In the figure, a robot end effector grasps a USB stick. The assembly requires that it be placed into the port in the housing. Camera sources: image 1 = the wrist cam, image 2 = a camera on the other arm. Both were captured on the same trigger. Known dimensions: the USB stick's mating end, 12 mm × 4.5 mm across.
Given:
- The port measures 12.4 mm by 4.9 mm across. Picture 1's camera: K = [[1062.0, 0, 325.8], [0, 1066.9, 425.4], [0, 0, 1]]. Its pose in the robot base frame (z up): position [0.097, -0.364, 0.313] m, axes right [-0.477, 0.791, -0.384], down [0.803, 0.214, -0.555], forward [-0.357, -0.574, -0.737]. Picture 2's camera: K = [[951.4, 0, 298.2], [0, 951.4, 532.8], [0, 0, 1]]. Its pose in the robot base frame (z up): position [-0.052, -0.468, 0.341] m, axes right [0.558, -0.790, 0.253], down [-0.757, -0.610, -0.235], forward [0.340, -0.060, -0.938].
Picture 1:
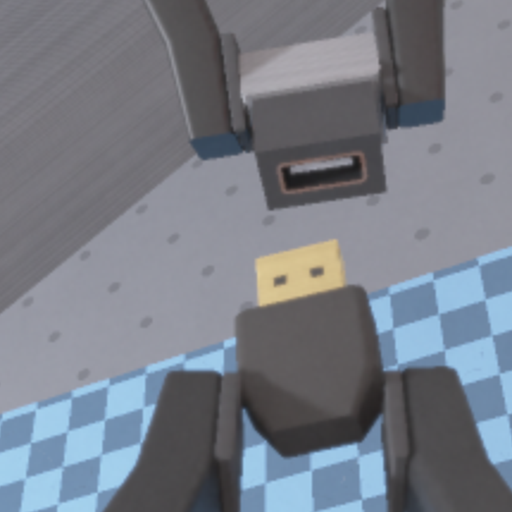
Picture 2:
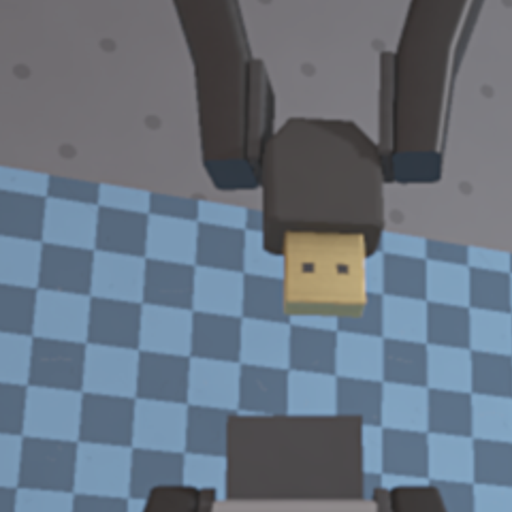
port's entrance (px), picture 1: (322,173)
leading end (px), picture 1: (299,258)
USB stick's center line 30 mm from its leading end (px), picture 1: (316,425)
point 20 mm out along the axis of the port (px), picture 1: (332,264)
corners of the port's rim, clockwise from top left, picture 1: (280,166), (360,154), (363,179), (285,191)
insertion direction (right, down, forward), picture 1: [-0.07, -0.80, 0.60]
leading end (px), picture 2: (324,309)
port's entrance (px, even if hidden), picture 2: (294,430)
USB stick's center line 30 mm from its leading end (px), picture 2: (319,141)
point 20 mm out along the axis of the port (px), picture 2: (295,308)
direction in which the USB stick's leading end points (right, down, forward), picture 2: [0.02, 0.96, -0.27]
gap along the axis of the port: 19 mm
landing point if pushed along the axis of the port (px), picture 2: (325,427)
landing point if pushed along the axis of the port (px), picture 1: (292,171)
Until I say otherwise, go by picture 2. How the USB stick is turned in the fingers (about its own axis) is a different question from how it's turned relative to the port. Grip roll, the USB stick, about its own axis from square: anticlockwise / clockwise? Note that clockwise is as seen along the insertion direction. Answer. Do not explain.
anticlockwise
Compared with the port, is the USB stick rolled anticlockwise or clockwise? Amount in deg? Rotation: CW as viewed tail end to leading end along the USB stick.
anticlockwise, 6°
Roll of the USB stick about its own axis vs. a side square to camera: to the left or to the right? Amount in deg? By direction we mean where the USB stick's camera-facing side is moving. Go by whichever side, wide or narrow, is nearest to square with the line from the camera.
right, 8°
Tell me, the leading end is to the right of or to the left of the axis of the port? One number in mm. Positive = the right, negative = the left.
4
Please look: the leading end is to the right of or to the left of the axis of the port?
right
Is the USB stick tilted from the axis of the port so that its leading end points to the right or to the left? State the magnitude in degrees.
right, 1°
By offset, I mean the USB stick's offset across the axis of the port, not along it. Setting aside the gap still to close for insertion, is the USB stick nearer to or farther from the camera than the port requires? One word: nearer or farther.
nearer
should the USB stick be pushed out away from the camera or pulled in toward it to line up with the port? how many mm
pushed out away from the camera, 1 mm
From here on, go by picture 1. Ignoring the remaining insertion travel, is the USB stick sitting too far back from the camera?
No.
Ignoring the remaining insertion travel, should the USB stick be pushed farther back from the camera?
Yes.
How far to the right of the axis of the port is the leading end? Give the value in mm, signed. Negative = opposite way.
-5
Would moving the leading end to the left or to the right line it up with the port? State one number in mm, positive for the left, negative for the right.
-5
